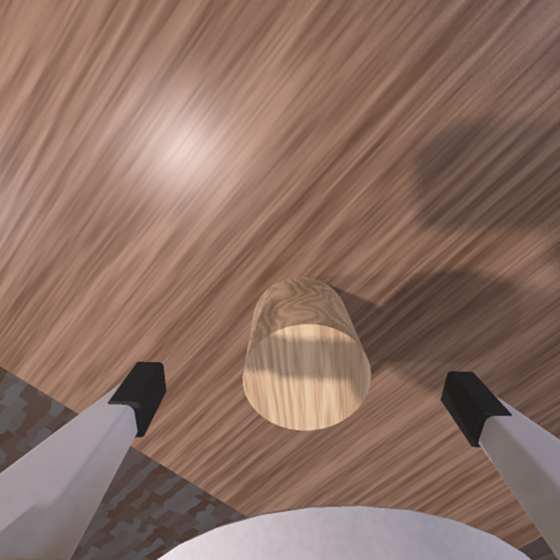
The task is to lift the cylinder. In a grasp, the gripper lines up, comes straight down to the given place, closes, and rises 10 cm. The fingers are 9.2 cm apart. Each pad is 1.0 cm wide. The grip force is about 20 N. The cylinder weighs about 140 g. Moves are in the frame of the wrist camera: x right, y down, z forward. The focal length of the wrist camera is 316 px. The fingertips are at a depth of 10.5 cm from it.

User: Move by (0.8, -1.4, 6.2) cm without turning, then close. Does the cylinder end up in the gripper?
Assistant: No.
